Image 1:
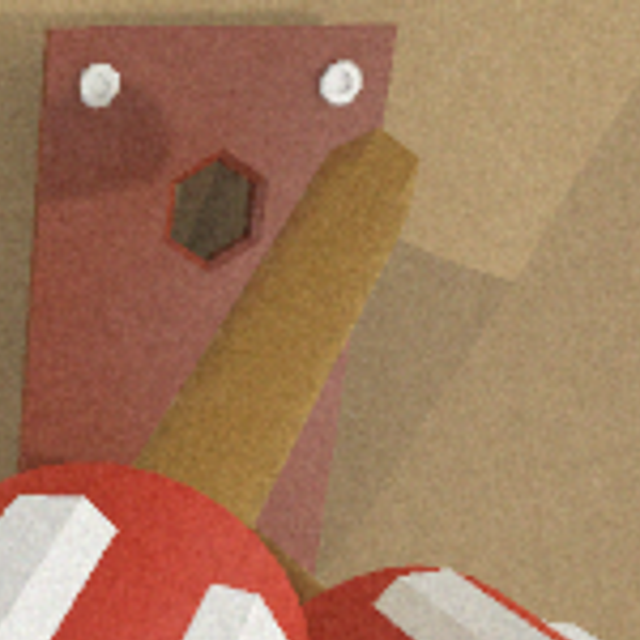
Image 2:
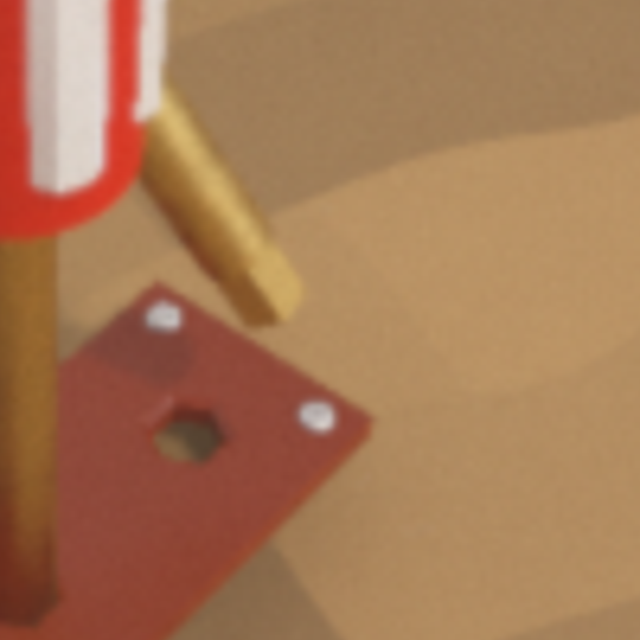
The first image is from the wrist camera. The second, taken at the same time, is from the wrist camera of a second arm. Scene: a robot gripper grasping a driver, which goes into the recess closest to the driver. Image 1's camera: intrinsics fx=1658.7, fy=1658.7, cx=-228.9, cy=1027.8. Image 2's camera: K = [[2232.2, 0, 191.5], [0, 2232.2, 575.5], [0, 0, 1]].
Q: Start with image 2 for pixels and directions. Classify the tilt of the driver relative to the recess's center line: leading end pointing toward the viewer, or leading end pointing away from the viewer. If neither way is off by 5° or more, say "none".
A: none

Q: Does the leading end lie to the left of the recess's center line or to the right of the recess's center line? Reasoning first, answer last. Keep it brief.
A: Leading end at (272, 303), recess at (187, 429)
Gap along the axis ≈ 27.0 mm
Pushed straight in, it lands at (256, 441)
Its miss has a component of 69.0 px to the right
Scale that way ≈ 7.63 px/mm
Offset = 69.0 / 7.63 = 9.0 mm
Answer: Right

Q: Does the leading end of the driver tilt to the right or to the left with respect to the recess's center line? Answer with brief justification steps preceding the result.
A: Leading end at (272, 303)
20 mm back along its center line: (197, 192)
If it were straight, that would be at (287, 185)
The difference has a component of 88.5 px to the left
At about 8.74 px/mm, that's 88.5 / 8.74 = 10.1 mm
Its rear end leans asin(10.1 / 20) = 30° that way, so its leading end points to the right
Answer: Right
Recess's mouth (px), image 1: (215, 211)
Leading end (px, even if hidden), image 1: (370, 179)
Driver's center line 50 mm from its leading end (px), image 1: (245, 402)
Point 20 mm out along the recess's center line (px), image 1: (262, 224)
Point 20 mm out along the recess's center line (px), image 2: (196, 328)
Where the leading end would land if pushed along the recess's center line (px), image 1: (292, 168)

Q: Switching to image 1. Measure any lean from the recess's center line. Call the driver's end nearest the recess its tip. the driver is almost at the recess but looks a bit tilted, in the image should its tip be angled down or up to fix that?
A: its tip should be angled down.

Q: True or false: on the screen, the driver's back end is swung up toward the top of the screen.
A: False
